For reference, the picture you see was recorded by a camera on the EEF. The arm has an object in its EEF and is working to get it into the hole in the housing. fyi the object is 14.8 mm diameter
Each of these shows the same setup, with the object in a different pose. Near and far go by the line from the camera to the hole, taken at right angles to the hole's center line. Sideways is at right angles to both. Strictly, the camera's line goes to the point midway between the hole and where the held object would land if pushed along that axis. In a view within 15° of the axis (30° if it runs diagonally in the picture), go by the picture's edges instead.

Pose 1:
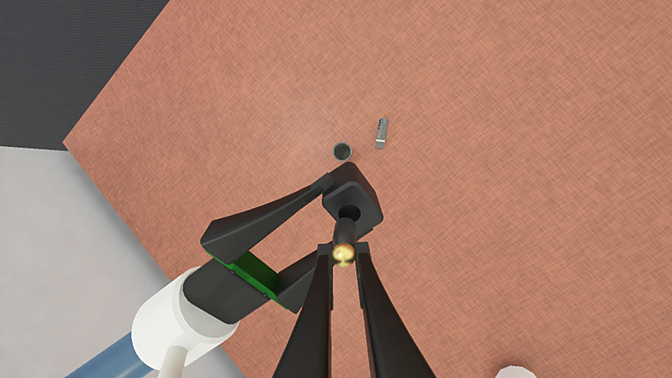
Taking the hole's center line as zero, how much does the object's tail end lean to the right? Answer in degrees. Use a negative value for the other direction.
-4
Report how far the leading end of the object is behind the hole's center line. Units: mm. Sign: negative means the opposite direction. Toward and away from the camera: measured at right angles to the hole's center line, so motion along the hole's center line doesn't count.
3
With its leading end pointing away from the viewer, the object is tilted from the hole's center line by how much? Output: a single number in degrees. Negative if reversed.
12
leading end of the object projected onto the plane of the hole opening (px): [344, 217]
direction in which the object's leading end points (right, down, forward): [0.07, -0.32, 0.94]

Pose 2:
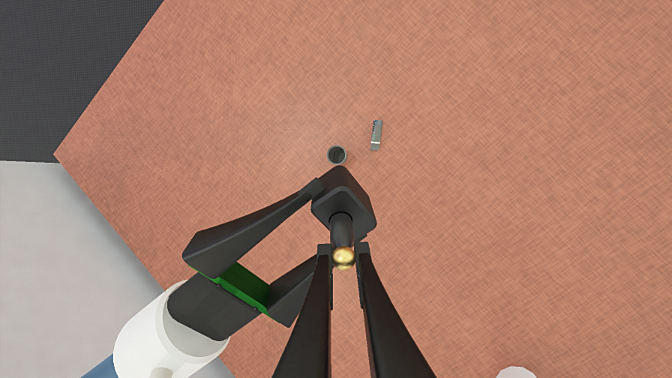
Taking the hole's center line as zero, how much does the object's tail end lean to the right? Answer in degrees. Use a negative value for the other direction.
0
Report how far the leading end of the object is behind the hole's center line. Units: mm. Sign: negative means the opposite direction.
1
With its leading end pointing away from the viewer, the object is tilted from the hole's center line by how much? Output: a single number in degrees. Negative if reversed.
0
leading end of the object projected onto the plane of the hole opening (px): [340, 221]
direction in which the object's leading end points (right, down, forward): [-0.04, -0.49, 0.87]

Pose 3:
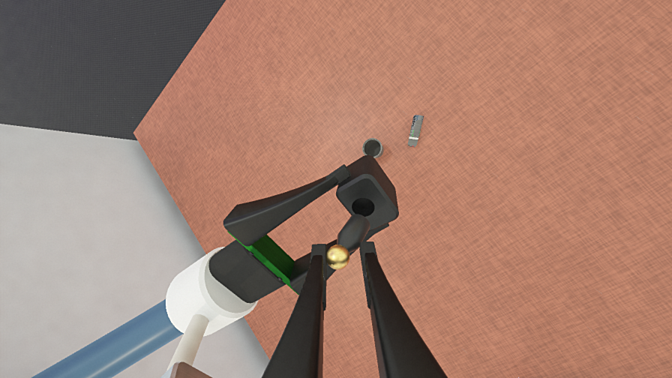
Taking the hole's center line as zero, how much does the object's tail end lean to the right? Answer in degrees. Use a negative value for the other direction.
-18
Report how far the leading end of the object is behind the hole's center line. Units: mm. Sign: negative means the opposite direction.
3
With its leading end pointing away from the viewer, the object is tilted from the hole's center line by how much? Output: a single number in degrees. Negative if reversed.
-1
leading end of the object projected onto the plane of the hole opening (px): [360, 210]
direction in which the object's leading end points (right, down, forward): [0.45, -0.47, 0.76]

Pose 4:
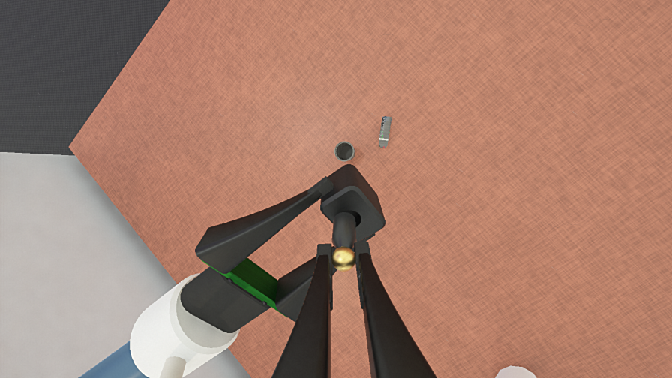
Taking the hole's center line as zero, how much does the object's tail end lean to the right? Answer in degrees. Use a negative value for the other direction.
-3
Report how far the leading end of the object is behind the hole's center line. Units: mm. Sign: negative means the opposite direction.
-1
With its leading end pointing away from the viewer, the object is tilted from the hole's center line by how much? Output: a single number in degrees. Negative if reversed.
-1
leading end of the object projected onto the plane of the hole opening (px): [344, 218]
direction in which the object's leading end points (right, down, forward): [0.04, -0.53, 0.85]

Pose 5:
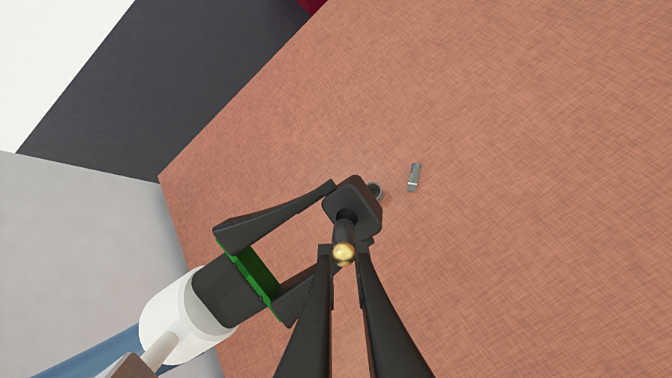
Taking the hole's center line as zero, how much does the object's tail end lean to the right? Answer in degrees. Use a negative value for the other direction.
9
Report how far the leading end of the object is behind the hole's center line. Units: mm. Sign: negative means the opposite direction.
3
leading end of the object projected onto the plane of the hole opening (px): [346, 221]
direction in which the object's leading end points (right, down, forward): [0.04, -0.28, 0.96]

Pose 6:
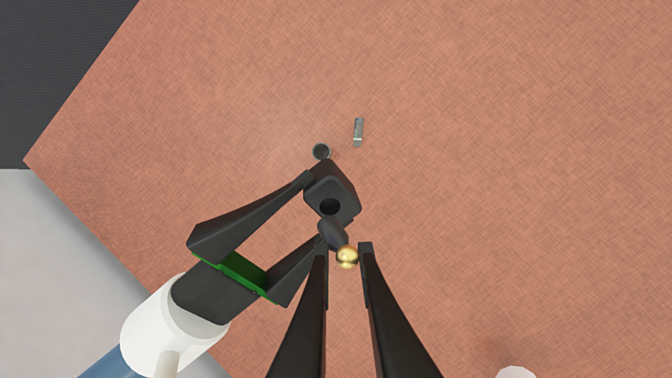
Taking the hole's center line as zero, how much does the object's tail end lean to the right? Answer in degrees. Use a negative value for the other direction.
16
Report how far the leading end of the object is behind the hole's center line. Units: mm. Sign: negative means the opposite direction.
-2
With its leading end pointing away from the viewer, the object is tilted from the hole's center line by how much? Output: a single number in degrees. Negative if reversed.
1
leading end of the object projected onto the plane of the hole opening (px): [324, 205]
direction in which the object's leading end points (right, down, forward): [-0.38, -0.43, 0.82]

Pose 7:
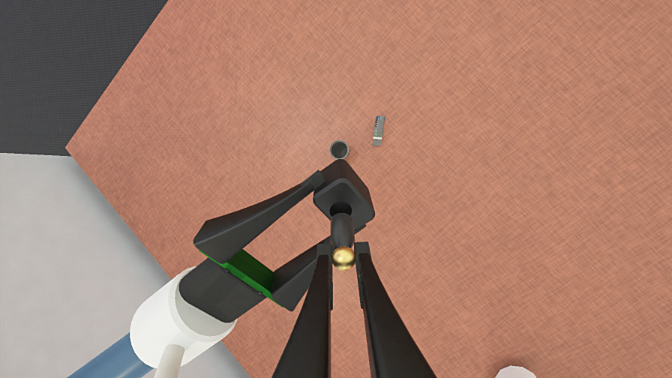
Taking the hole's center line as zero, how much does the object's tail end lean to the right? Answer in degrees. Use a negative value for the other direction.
0
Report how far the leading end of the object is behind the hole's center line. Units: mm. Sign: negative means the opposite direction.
0
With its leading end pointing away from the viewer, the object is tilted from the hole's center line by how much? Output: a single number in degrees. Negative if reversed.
0
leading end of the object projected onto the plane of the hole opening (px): [340, 211]
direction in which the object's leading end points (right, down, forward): [-0.02, -0.51, 0.86]

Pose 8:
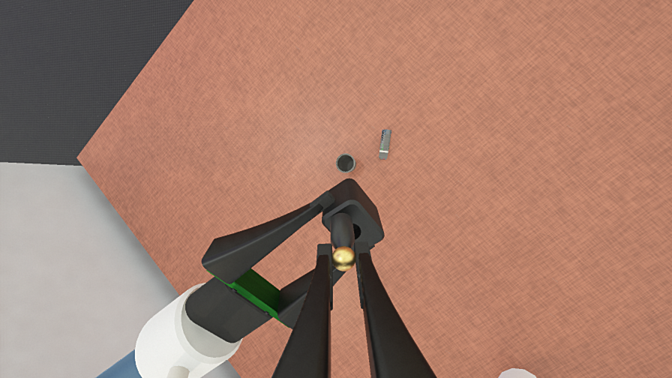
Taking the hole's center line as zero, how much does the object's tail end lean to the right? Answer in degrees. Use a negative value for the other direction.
1
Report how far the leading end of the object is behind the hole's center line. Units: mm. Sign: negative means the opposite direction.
-12
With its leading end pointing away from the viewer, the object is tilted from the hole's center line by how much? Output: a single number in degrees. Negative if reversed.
-2
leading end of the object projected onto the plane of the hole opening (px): [341, 218]
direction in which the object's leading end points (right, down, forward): [-0.02, -0.51, 0.86]
